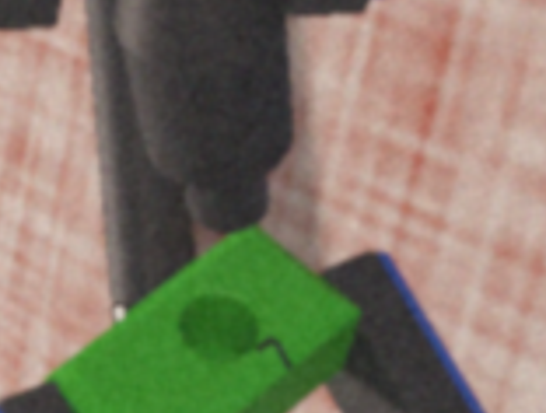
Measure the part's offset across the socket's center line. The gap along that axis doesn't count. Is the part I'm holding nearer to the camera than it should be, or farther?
It's farther than it should be.

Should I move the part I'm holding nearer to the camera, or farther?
I should move it nearer.

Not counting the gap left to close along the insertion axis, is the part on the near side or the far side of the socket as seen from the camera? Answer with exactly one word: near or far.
far

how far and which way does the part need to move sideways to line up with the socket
0.9 mm right

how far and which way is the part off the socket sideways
0.9 mm left

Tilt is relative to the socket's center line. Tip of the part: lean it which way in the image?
Left

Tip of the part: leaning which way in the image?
Right

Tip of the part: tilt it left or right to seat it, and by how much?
Left by 10°
